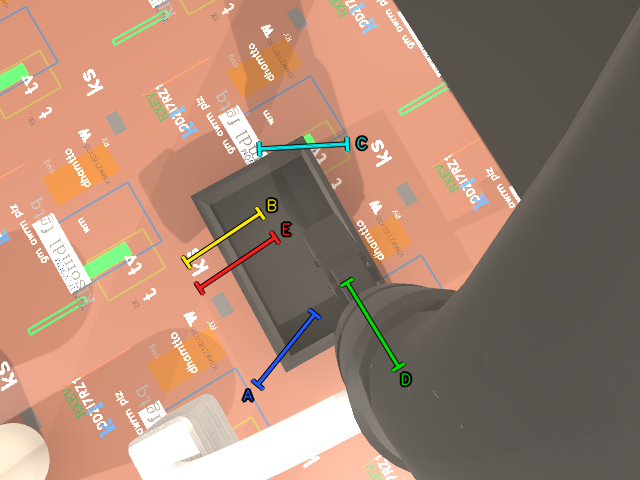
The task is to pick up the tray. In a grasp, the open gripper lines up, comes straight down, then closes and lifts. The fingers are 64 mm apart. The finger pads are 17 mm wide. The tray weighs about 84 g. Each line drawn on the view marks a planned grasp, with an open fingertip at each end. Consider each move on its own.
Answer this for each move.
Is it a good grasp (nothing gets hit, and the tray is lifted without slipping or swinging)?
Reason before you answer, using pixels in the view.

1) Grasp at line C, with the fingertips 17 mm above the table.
Open fingertips: [259, 148] and [347, 143]
Way in: clear.
The fingers overlap it by 20 mm from their tips.
They meet a corner or a slope.
That's too steep for friction to hold.
Answer: No

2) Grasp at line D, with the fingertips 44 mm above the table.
Open fingertips: [346, 282] and [398, 367]
Way in: clear.
Between the pads: nothing. They close 7 mm short of it.
Answer: No
